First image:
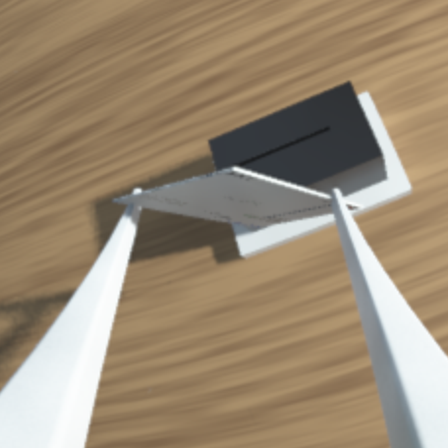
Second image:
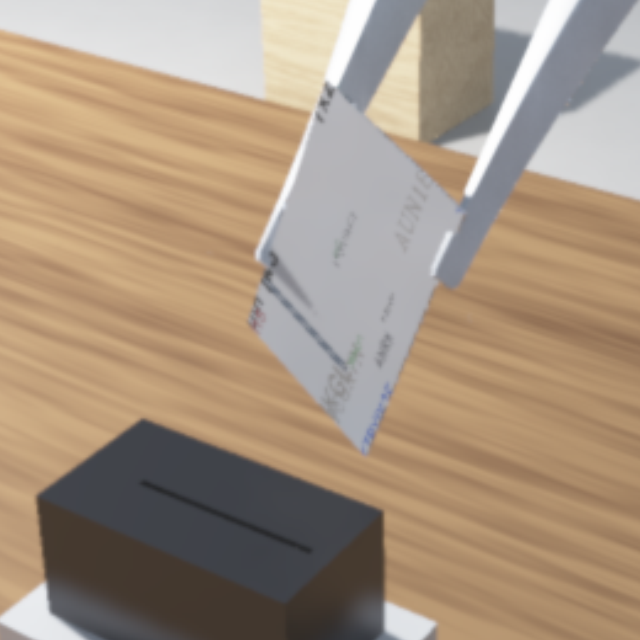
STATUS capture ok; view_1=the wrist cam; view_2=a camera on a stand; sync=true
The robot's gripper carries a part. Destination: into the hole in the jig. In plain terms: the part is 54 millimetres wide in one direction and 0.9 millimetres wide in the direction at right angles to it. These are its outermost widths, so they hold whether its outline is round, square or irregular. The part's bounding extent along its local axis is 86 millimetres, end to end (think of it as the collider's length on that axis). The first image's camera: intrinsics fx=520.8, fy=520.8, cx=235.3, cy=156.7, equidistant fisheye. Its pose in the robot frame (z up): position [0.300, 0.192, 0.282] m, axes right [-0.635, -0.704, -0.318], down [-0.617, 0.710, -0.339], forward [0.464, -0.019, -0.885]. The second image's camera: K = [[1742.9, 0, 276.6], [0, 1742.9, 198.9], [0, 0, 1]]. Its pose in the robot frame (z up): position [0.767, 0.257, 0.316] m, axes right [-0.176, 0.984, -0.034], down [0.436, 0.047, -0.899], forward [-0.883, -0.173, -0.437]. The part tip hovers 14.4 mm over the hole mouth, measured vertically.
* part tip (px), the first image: (307, 217)
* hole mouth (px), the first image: (278, 148)
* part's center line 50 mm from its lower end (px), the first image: (237, 202)
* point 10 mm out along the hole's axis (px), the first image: (273, 141)
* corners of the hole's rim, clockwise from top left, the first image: (228, 167), (327, 126), (329, 129), (229, 170)
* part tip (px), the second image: (305, 387)
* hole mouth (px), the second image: (223, 515)
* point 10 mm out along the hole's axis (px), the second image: (221, 482)
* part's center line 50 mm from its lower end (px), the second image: (354, 252)
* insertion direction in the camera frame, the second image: [0.03, 0.90, 0.44]
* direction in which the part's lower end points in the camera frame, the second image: [-0.24, 0.75, 0.61]
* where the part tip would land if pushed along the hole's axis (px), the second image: (306, 432)
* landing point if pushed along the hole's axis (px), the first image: (313, 224)

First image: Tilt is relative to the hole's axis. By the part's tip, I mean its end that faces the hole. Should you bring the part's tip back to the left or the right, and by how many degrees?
The left, 20°

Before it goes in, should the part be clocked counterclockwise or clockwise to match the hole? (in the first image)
counterclockwise

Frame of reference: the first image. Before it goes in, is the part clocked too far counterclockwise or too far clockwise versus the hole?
clockwise

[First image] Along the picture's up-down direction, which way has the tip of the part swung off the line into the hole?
Upward

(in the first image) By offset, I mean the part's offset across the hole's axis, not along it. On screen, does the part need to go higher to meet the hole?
Yes

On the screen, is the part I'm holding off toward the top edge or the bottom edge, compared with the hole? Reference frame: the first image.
bottom

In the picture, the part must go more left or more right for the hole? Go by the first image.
More left

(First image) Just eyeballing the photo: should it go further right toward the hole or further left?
It should go further left.

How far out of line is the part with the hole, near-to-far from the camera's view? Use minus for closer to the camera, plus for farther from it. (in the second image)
+36.4 mm

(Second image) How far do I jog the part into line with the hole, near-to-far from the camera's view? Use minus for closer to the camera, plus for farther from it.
-36.4 mm
